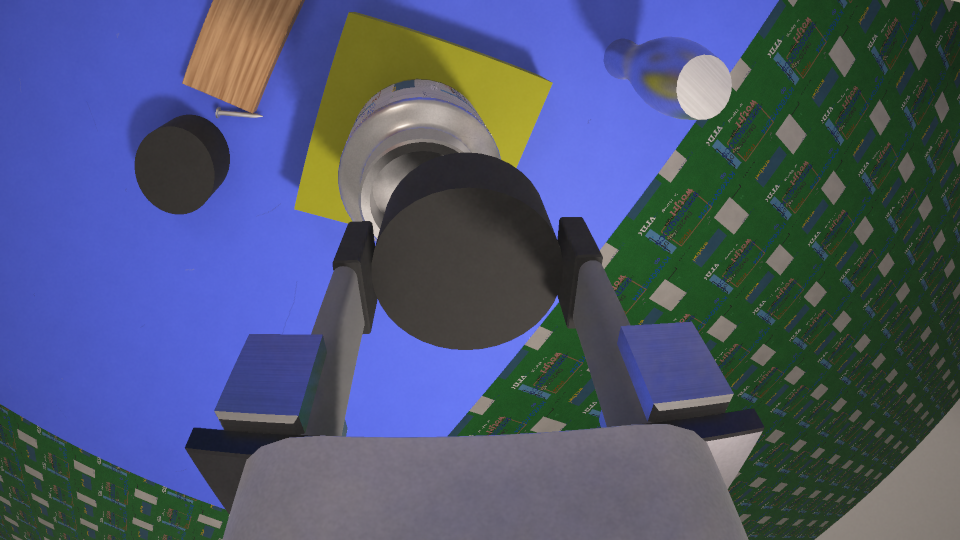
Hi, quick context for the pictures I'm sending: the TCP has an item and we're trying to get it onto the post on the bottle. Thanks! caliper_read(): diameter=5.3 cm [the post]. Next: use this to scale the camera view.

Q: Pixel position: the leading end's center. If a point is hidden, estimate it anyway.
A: (465, 230)
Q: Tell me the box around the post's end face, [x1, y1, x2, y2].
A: [361, 142, 483, 255]
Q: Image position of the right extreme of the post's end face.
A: (483, 191)
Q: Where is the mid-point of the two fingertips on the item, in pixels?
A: (466, 253)
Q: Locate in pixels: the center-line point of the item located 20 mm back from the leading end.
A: (466, 259)
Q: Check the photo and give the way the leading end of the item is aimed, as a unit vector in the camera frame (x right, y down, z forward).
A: [-0.05, -0.53, 0.85]
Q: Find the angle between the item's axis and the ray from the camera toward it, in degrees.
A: 28
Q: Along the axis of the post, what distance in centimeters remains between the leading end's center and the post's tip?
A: 3.3 cm
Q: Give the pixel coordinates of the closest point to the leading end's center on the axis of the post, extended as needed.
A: (425, 238)
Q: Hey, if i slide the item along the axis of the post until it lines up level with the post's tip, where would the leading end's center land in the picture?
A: (456, 194)
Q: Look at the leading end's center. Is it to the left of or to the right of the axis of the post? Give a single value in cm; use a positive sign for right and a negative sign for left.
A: 1.4
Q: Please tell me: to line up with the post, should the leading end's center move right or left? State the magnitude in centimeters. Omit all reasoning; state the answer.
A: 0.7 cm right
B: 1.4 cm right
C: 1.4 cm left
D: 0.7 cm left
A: C
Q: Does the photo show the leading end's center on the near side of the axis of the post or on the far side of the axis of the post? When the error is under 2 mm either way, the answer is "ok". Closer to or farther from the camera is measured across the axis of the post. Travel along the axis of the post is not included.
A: ok
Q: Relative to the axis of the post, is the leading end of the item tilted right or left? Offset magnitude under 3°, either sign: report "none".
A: Right
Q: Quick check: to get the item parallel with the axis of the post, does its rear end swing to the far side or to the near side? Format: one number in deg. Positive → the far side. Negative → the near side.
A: -1
